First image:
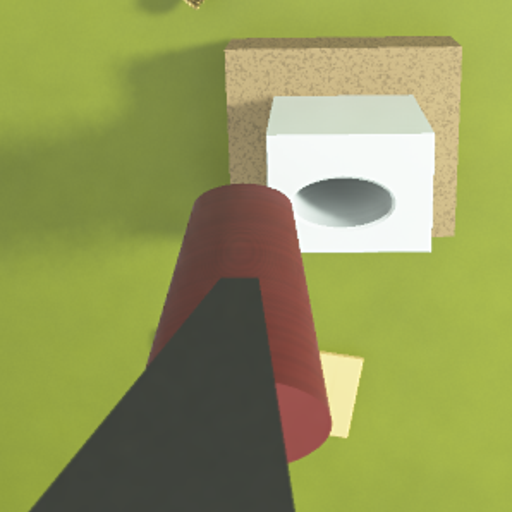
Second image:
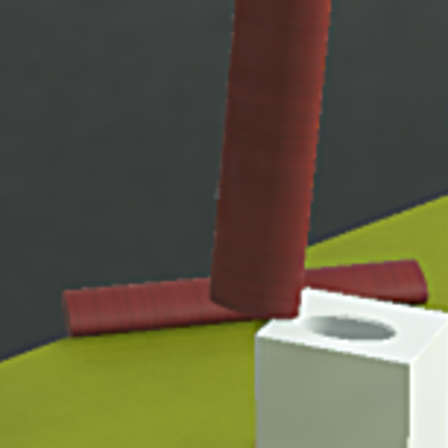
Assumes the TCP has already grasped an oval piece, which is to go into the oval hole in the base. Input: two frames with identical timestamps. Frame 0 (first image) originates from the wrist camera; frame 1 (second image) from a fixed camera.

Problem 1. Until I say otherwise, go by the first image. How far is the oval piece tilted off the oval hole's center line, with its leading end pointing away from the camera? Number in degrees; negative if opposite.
5.2
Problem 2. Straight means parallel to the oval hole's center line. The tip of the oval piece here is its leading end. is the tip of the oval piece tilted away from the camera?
yes
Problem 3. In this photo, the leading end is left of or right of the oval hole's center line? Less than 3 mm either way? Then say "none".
left
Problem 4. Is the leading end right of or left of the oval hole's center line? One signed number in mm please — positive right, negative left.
-24.4
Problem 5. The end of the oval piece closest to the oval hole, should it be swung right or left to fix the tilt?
It should be swung right.
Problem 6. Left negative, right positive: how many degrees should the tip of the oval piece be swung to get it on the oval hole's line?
3.2°
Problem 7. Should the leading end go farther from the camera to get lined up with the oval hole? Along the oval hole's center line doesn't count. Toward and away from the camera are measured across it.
no
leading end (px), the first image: x=242, y=208
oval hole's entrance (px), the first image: x=342, y=203
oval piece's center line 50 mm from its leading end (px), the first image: x=239, y=267
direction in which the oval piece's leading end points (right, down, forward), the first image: [-0.06, -0.23, 0.97]
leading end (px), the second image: x=253, y=306
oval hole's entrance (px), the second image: x=345, y=326
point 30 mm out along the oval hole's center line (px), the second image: x=345, y=213
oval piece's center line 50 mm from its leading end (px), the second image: x=271, y=115
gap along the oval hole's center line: 1.1 mm
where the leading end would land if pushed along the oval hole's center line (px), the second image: x=254, y=310
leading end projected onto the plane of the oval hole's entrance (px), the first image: x=243, y=206
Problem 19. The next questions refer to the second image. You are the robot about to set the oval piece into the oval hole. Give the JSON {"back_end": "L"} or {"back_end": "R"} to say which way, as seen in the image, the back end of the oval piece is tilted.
{"back_end": "R"}
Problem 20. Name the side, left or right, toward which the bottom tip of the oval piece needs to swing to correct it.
right
